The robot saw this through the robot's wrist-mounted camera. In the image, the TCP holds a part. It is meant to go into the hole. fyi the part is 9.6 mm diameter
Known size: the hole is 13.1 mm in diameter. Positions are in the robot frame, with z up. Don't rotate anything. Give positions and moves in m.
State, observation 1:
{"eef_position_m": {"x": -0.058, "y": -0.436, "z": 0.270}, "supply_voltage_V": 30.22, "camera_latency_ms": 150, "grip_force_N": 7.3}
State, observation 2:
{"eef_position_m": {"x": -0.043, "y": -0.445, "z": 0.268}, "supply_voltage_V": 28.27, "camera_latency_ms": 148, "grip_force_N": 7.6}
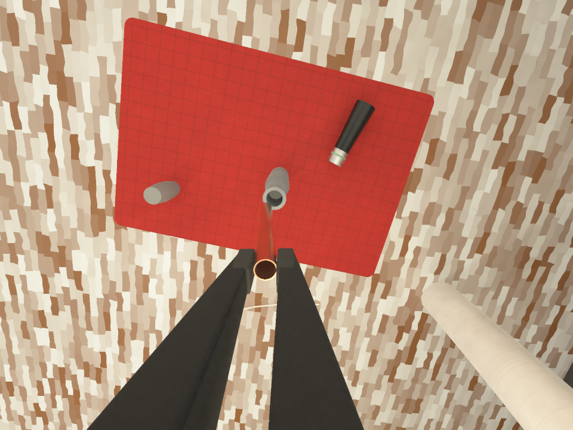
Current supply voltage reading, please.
28.27 V
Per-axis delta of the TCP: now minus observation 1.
{"x": 0.015, "y": -0.009, "z": -0.002}
